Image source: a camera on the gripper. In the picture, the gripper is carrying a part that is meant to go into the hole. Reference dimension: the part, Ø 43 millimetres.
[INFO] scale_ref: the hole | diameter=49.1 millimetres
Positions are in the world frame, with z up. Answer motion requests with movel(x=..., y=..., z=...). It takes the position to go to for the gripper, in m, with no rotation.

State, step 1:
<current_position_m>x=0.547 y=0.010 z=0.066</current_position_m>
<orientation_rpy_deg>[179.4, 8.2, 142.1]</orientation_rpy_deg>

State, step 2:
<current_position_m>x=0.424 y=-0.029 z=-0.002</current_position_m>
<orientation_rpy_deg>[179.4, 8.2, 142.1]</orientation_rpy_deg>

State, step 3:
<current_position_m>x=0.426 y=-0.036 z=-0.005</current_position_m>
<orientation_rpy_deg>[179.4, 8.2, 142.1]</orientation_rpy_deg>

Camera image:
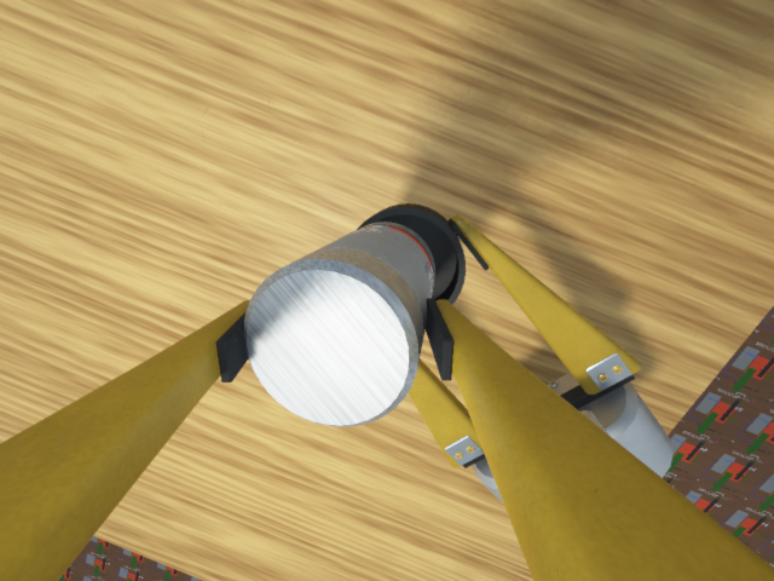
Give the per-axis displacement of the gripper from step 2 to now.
x=0.002 y=-0.007 z=-0.003
